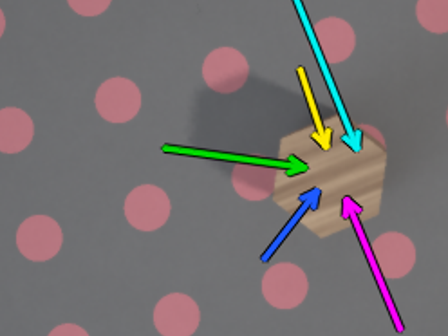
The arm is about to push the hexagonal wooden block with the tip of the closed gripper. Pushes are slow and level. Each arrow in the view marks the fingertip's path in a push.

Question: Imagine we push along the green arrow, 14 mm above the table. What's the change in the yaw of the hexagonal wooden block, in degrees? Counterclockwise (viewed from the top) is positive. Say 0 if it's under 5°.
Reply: 0
